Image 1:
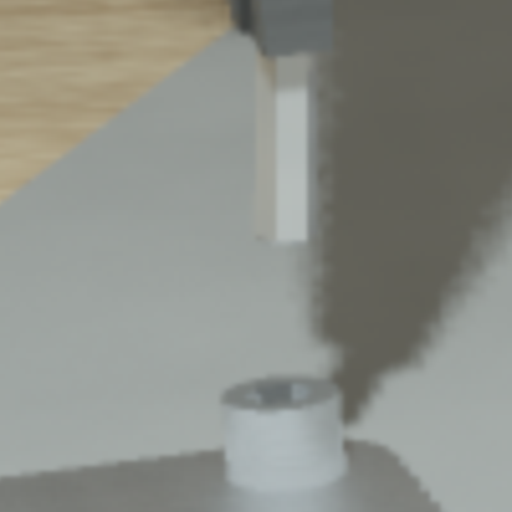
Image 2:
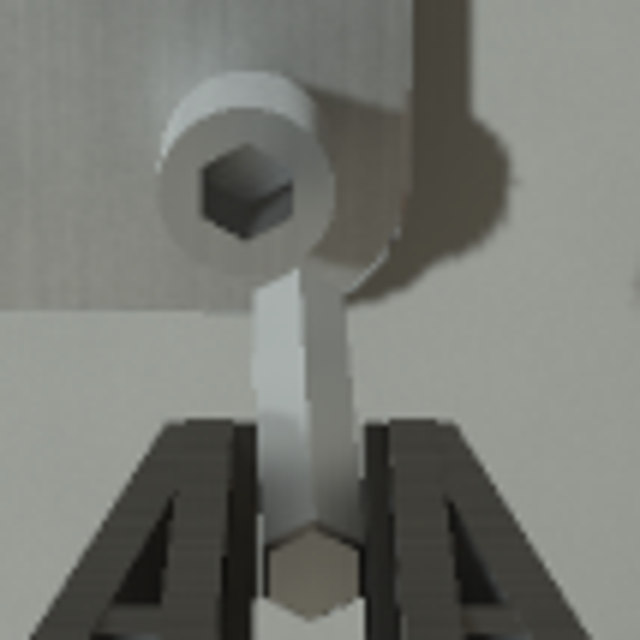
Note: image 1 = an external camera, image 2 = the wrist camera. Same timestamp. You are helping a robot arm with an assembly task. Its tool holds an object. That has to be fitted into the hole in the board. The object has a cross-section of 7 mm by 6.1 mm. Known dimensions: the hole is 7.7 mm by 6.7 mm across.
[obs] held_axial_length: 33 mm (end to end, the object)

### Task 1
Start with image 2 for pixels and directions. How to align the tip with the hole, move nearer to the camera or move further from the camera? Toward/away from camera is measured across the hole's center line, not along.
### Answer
Nearer
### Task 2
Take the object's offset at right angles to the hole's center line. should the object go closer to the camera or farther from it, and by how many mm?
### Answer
closer to the camera, 2.7 mm
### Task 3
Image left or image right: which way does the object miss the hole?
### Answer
Image right
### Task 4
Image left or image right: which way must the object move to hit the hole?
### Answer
Image left
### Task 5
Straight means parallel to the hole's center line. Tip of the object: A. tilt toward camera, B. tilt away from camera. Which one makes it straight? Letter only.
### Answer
B
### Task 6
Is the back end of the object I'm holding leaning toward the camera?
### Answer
No.
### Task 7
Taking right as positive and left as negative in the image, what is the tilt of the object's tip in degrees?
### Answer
-2°
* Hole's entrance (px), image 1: [279, 393]
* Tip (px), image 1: [285, 239]
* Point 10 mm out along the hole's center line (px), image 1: [272, 308]
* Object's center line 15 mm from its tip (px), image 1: [286, 108]
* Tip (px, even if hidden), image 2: [298, 311]
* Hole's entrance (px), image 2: [246, 192]
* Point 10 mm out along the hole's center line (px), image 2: [243, 239]
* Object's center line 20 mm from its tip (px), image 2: [307, 458]
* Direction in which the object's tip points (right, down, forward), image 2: [-0.03, -0.43, 0.90]
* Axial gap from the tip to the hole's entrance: 16.6 mm
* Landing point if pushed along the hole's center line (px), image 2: [299, 229]
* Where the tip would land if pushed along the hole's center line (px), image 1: [297, 380]
